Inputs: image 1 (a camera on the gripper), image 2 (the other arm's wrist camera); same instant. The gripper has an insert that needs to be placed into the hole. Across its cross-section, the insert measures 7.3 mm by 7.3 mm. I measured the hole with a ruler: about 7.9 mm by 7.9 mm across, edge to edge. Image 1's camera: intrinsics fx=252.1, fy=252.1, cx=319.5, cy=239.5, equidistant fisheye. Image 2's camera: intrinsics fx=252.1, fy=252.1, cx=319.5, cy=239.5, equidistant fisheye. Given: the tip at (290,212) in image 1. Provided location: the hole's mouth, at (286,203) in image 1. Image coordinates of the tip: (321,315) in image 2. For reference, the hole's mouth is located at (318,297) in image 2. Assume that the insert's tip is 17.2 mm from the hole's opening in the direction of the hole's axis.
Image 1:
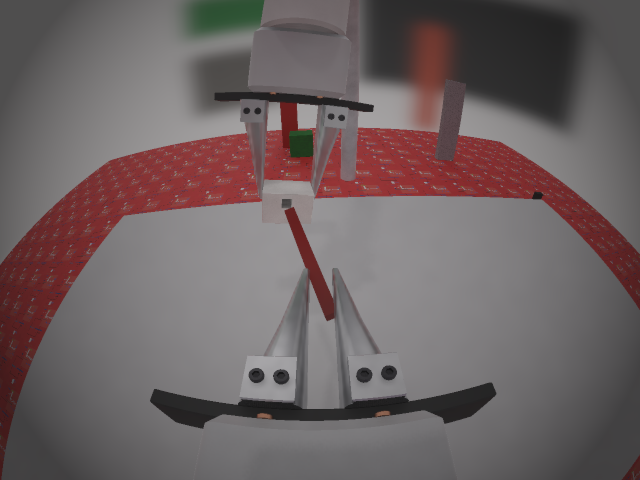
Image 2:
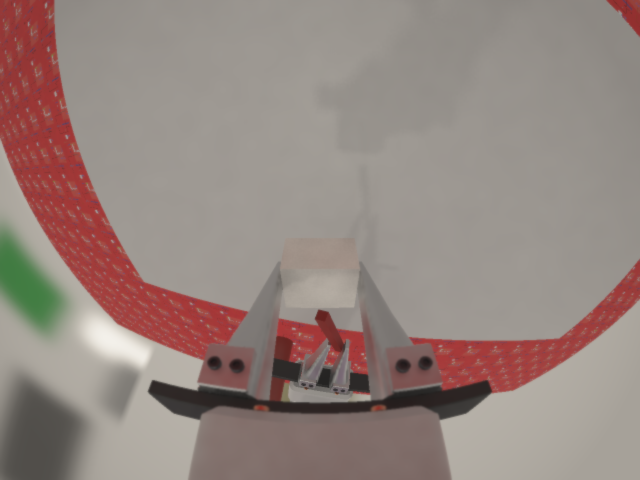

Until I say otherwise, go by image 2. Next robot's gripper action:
Tilt the insert's rear end 12 degrees left and 13 degrees closer to the camera, pivoting on its tip. Roll it 22 degrees clockwise, as seen from its rear end. Shift the insert 1.9 mm left and 1.1 mm farther from the camera. Then slide it straight in.
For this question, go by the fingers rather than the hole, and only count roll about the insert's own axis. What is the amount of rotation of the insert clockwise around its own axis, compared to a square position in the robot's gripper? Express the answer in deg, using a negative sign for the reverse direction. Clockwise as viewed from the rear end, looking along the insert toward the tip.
-10
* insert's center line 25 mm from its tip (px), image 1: (299,236)
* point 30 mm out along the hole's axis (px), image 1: (288,222)
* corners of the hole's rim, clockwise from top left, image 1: (282,198), (292,199), (291,208), (281,208)
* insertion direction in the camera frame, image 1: [-0.15, -0.54, 0.83]
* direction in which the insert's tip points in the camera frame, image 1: [-0.33, -0.69, 0.64]
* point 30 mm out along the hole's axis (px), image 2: (318,324)
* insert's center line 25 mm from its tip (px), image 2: (328,328)
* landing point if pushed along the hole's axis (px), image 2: (321,298)
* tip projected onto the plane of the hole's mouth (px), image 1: (289,202)
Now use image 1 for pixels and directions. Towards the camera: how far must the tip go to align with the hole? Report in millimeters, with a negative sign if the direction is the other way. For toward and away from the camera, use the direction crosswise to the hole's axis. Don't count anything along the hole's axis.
-0.8
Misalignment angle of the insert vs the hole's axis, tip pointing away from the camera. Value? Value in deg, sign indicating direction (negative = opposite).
-14
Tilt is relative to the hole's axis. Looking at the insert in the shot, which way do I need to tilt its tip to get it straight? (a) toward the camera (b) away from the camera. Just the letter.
b
